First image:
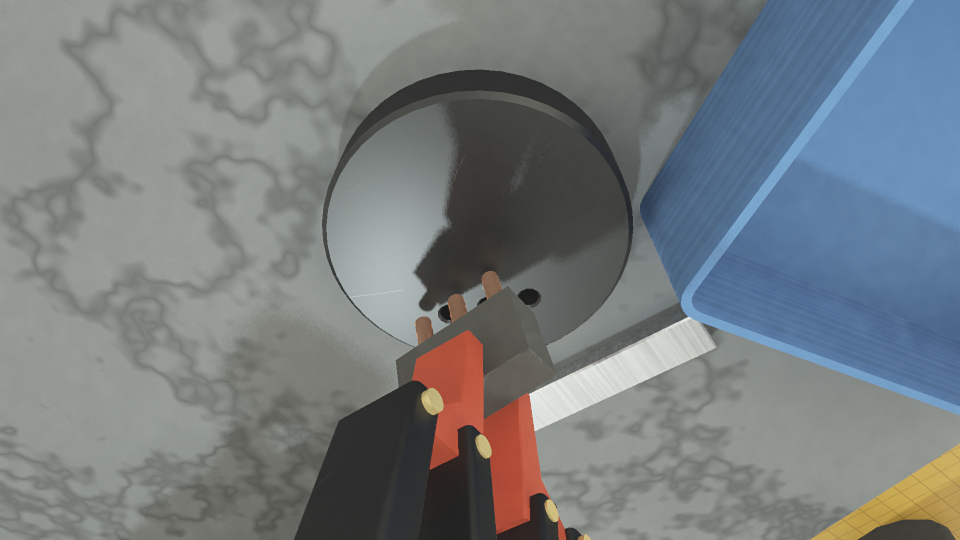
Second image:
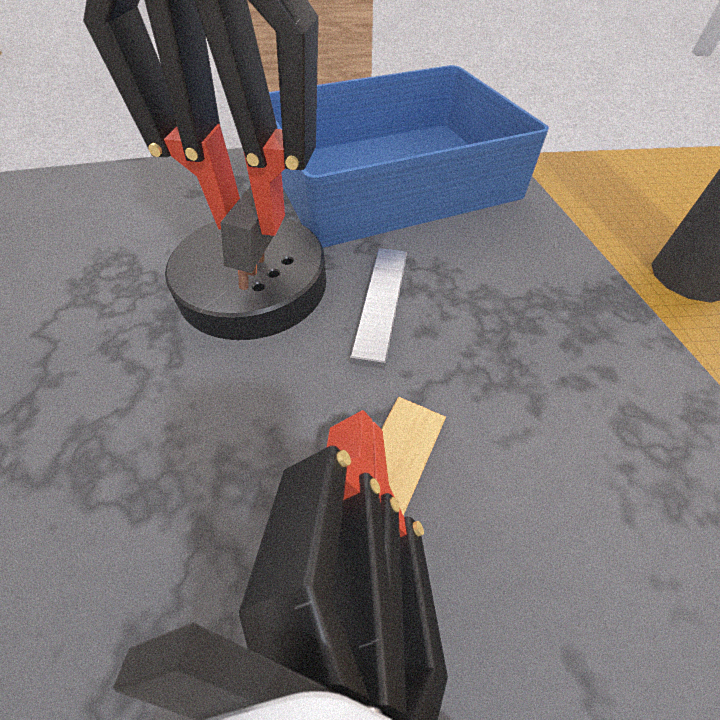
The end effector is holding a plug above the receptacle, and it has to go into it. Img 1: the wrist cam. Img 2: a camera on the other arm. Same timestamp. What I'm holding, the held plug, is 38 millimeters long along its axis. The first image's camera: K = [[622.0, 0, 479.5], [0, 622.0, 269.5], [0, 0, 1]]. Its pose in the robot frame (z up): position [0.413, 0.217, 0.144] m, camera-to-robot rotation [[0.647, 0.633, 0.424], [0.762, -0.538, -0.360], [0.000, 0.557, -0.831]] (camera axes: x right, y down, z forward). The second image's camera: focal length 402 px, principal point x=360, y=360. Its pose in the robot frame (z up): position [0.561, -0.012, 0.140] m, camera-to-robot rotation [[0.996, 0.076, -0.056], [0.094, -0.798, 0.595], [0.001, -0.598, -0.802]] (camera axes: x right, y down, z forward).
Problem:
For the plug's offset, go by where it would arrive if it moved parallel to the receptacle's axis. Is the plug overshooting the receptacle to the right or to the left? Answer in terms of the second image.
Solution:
left
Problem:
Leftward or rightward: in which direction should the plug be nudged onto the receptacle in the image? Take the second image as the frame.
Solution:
Rightward
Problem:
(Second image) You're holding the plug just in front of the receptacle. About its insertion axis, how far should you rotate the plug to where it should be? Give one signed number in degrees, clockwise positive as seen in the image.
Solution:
+22°
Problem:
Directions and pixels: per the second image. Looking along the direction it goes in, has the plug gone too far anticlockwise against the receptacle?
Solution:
Yes
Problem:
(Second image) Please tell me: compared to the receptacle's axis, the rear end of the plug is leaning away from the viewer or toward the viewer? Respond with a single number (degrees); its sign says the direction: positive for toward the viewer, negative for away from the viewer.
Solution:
-1
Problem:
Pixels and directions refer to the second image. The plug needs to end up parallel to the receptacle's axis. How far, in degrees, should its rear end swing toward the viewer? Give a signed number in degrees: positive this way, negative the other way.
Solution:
1
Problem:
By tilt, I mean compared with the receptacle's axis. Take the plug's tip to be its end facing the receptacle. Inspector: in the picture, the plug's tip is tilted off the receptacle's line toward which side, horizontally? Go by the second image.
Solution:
Left
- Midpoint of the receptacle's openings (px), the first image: x=489, y=306
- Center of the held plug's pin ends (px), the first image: x=455, y=300
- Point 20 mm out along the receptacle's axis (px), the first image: x=489, y=351
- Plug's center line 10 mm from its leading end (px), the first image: x=461, y=323
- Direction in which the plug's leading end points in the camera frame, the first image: [-0.18, -0.61, 0.77]
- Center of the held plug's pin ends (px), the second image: x=252, y=272
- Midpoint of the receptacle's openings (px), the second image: x=273, y=273
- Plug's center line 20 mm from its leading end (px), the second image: x=251, y=239
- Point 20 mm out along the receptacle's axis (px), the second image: x=266, y=241
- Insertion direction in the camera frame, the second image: [0.00, 0.60, 0.80]
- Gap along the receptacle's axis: 3.2 mm
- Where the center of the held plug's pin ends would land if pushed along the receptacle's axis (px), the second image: x=253, y=277
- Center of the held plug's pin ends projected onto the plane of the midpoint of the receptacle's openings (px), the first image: x=456, y=293
